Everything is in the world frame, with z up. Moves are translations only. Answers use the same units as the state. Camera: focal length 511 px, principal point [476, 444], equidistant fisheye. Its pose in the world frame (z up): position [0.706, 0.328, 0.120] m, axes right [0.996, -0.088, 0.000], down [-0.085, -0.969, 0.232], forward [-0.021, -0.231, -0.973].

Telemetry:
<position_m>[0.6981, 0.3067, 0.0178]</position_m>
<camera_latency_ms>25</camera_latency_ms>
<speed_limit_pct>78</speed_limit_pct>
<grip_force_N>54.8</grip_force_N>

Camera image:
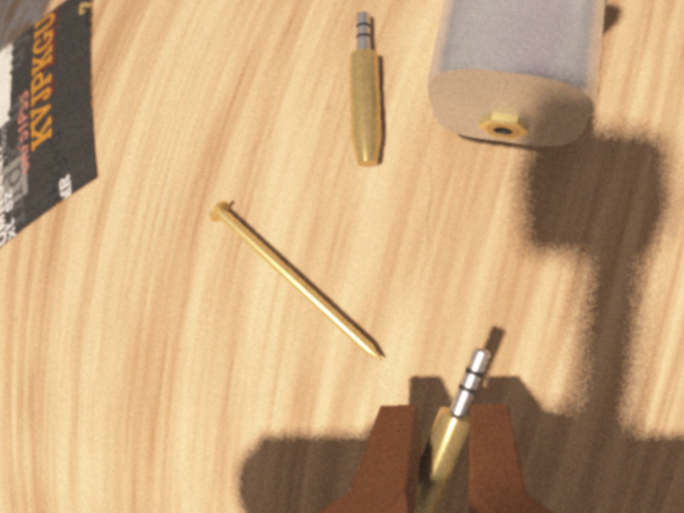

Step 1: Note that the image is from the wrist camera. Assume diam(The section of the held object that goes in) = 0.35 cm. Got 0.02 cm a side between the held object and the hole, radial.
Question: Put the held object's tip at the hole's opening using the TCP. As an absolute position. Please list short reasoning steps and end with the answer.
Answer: Now at [0.6981, 0.3067, 0.0178]
Move by [0.0077, 0.0432, 0.0011]
x: 0.6981 + 0.0077 = 0.7058
y: 0.3067 + 0.0432 = 0.3499
z: 0.0178 + 0.0011 = 0.0189
So: [0.7058, 0.3499, 0.0189]
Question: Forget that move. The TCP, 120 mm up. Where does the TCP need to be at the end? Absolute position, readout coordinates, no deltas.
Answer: [0.6981, 0.3067, 0.1378]
